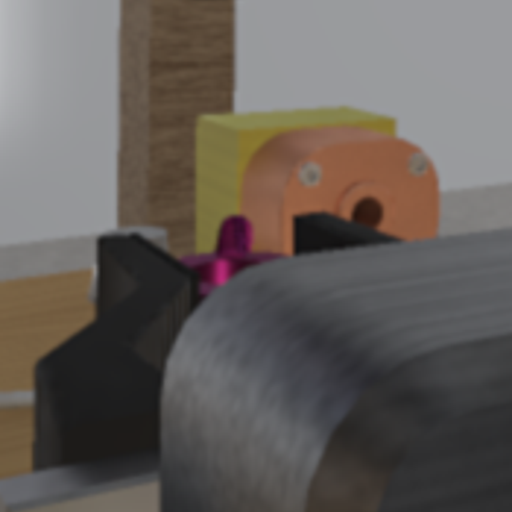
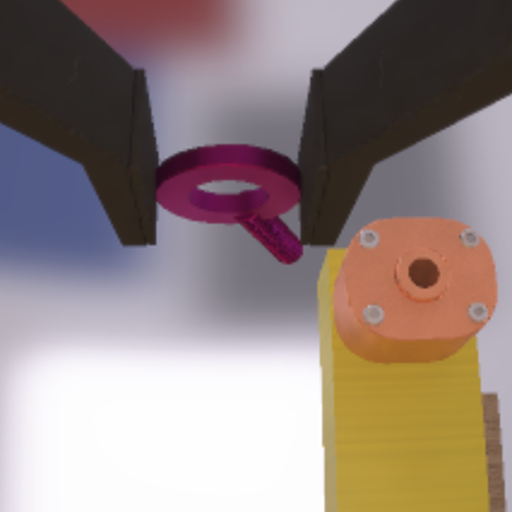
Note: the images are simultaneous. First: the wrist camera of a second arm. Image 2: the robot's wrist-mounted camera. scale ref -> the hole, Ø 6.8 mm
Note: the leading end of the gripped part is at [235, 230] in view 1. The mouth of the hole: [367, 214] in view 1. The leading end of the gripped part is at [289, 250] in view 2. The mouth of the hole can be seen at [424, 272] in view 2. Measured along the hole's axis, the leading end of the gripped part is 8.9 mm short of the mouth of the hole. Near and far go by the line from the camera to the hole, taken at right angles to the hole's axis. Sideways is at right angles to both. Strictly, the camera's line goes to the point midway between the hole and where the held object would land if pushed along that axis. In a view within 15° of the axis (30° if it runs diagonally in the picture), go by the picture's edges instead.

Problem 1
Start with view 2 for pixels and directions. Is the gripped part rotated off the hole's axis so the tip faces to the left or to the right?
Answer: right

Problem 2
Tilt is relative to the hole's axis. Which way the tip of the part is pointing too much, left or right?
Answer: It points too much to the right.

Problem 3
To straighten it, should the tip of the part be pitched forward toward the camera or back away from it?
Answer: The tip should be pitched forward toward the camera.

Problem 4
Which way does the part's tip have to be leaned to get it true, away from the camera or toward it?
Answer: Toward

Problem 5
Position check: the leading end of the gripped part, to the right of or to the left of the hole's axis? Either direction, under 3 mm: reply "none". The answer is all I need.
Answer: left

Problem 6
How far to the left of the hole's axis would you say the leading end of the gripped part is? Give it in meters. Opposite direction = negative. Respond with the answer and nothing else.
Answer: 0.0273
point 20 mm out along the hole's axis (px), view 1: [416, 234]
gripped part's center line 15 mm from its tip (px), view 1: [232, 252]
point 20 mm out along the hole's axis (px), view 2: [447, 237]
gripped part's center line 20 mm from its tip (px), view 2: [255, 215]
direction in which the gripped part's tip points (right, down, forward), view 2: [0.37, 0.36, 0.86]
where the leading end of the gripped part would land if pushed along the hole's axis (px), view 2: [286, 266]
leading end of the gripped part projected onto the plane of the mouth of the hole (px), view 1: [218, 221]
